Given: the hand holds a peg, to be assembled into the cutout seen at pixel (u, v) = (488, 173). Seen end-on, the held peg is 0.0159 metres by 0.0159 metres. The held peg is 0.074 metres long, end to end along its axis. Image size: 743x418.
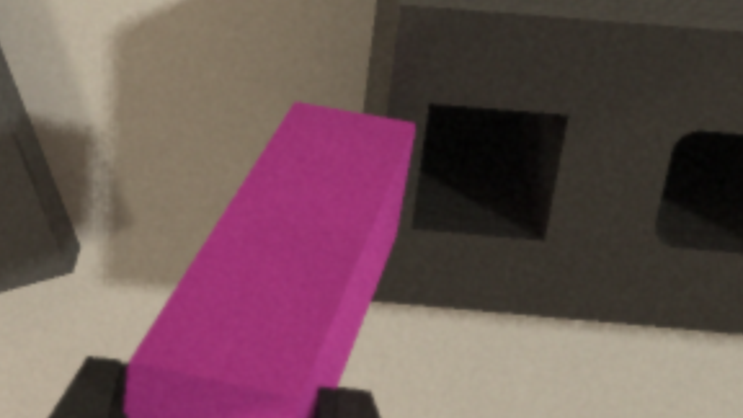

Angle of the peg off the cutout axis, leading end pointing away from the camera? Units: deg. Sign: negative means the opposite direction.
3

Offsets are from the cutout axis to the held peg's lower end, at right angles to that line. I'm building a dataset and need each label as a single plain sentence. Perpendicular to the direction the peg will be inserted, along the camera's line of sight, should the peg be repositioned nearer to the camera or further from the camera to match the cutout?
It should be repositioned further from the camera.

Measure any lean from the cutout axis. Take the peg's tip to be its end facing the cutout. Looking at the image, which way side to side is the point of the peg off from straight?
Right

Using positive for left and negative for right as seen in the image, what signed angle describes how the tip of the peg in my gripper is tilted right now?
-10°

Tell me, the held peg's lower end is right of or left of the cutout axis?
Left

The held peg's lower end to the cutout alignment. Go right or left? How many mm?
18 mm right
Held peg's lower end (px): (346, 169)
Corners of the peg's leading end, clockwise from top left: (294, 101), (416, 123), (396, 236), (279, 212)
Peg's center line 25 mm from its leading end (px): (308, 244)
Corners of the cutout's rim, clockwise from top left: (429, 103), (568, 114), (544, 241), (410, 229)
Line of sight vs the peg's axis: 23°
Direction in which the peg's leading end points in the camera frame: [0.27, -0.46, 0.85]
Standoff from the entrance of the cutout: 5 mm
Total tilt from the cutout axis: 11°
